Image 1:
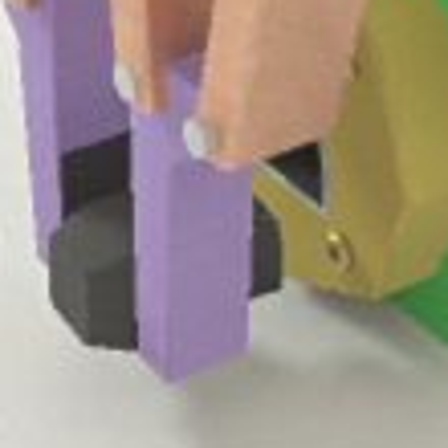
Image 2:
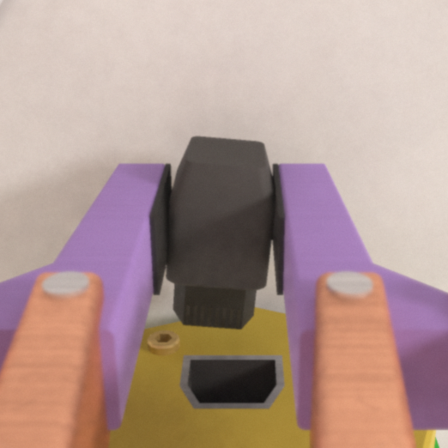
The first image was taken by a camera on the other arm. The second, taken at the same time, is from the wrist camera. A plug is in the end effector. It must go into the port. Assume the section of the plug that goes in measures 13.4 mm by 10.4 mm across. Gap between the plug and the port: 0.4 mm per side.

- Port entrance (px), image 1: (293, 150)
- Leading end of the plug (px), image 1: (260, 232)
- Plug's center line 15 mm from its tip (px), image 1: (160, 262)
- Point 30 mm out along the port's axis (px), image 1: (101, 223)
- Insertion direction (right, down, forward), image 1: [0.79, -0.30, 0.54]
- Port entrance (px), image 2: (232, 380)
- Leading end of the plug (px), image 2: (213, 310)
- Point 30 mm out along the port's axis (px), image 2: (230, 206)
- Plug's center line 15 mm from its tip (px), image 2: (220, 229)
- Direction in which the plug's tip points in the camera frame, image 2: [-0.09, 0.91, 0.39]
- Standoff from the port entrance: 8 mm
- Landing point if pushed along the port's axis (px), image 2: (214, 349)
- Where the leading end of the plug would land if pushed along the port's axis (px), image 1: (306, 213)

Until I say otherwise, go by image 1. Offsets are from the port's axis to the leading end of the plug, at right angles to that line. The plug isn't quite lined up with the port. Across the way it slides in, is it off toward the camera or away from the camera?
away

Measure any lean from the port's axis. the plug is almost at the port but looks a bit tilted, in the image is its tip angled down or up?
its tip is angled down.

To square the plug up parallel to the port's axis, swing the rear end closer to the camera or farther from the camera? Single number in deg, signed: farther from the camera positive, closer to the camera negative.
-3

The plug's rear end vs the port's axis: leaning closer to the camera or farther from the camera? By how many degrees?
3° farther

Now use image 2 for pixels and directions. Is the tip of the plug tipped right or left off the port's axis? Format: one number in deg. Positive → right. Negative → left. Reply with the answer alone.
-5

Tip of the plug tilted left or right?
Left

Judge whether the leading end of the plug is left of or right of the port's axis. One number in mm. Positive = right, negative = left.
-3

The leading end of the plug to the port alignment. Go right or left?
Right
